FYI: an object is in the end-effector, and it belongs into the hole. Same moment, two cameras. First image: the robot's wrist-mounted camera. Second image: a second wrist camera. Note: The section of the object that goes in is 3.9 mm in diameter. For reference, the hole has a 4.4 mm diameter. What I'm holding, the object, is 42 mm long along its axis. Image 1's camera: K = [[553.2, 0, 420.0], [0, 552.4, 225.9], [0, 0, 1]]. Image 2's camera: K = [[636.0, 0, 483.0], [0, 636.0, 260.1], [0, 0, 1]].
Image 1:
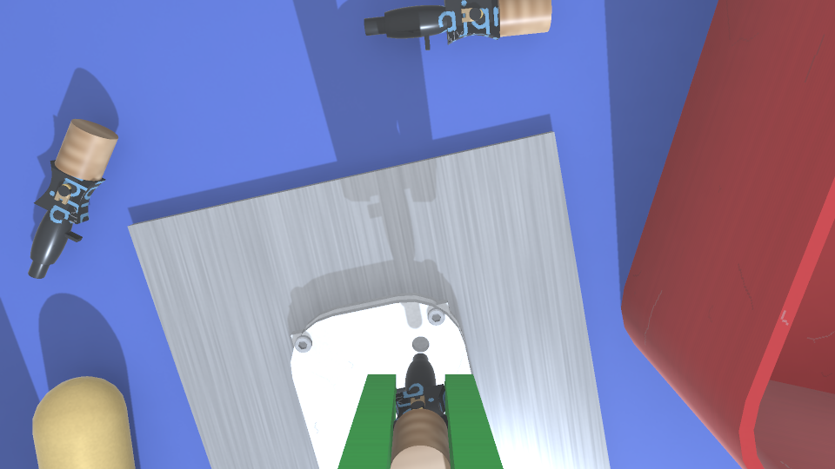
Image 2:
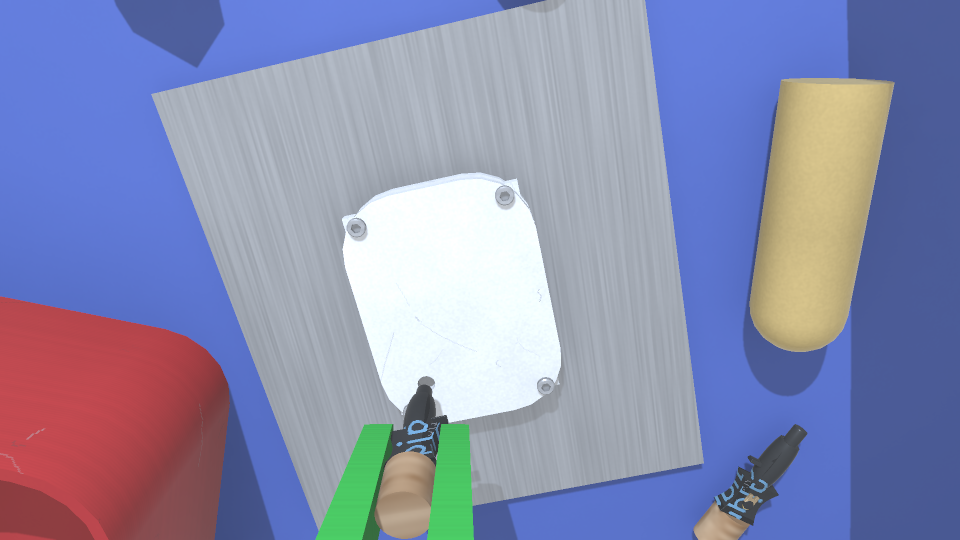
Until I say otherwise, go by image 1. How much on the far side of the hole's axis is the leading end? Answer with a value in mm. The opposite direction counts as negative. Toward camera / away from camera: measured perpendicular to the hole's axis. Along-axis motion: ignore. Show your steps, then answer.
Image 1: leading end at (420, 359), hole at (420, 344)
Image 2: leading end at (424, 391), hole at (426, 383)
Let g be the gap along the axis, d the offset away from image 1's camera, and s the offset to the right in image 1
s ≈ 0.0 mm
In image 1 it looks 3.7 mm out along the axis: 0.42 g + 0.91 d = 3.7
In image 2 it looks 1.8 mm out along the axis: 0.51 g - 0.85 d + 0.13 s = 1.8
Solving: g = 5.8 mm, d = 1.4 mm
Final answer: 1.4

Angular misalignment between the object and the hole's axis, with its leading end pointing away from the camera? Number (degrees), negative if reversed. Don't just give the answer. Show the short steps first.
If it were straight, the object would be seen about 26° from end-on
It's seen about 26° from end-on
Its tail end leans 26 - 26 = 0°
Final answer: 0
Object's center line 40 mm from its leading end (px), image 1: (420, 463)
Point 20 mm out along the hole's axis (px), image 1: (420, 383)
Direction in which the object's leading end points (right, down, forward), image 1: [0.00, -0.22, 0.98]
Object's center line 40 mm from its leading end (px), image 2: (405, 505)
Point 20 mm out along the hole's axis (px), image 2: (419, 430)
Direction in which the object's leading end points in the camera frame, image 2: [0.00, -0.33, 0.94]
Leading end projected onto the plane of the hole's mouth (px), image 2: (426, 379)
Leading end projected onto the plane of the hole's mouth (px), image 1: (420, 349)

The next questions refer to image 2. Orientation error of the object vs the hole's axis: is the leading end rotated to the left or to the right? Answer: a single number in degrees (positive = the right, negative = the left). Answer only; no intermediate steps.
0

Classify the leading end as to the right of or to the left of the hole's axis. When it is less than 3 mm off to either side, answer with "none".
none

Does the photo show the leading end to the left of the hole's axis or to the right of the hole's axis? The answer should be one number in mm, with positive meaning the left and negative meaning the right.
0.2
